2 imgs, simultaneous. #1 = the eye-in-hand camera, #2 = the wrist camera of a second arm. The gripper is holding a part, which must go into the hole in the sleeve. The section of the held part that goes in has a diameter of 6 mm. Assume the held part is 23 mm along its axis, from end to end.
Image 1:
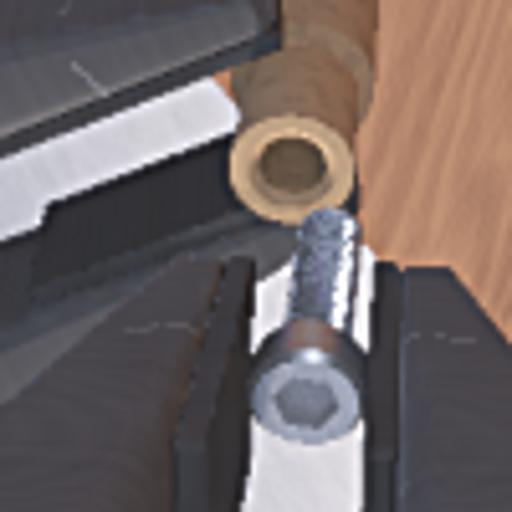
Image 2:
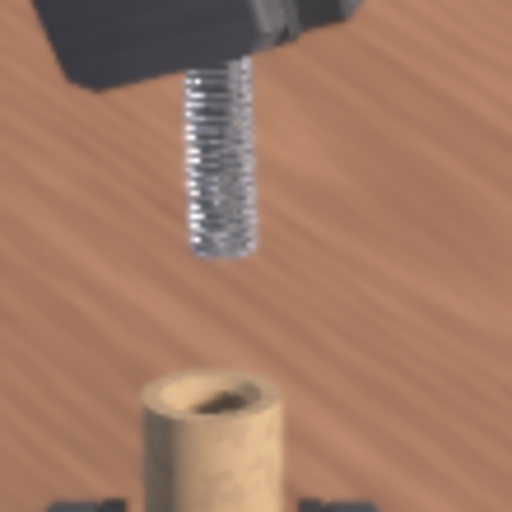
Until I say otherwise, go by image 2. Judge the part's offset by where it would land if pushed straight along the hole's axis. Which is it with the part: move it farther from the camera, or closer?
Move it closer to the camera, 4.2 mm.

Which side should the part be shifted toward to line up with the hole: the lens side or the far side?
the lens side
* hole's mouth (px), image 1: (292,170)
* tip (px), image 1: (331,233)
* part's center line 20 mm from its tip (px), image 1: (309,378)
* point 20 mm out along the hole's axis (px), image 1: (276,297)
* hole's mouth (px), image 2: (211,394)
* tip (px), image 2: (222,249)
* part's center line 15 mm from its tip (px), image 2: (218,74)
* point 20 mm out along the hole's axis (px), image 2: (208,162)
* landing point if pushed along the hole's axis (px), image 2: (224,376)
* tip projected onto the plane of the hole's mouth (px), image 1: (336,164)

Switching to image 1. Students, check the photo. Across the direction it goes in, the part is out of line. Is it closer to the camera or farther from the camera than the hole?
Closer

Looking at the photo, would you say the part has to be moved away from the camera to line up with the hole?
Yes
